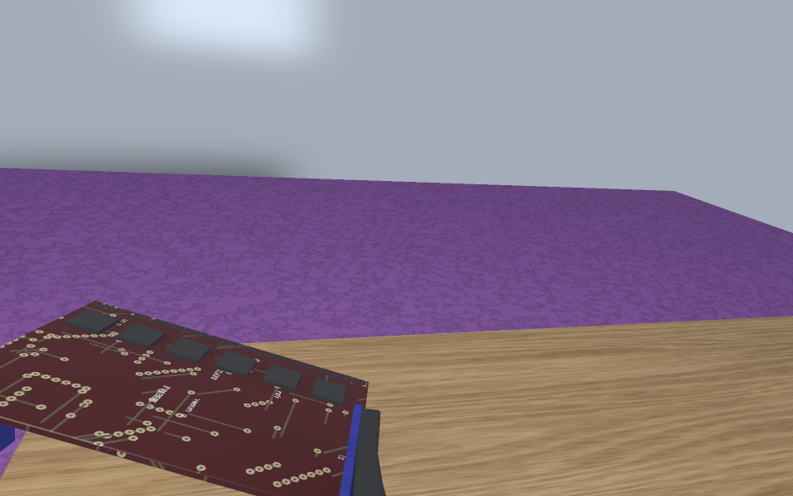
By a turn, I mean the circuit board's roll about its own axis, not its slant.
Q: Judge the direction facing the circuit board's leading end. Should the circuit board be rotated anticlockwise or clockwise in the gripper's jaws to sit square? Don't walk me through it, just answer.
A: clockwise
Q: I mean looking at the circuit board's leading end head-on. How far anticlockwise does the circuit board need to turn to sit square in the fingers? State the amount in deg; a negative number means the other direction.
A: -12
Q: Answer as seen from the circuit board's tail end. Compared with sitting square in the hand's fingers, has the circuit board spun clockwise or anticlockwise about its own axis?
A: clockwise
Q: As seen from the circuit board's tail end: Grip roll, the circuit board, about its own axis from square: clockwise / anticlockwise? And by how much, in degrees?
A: clockwise, 12 deg
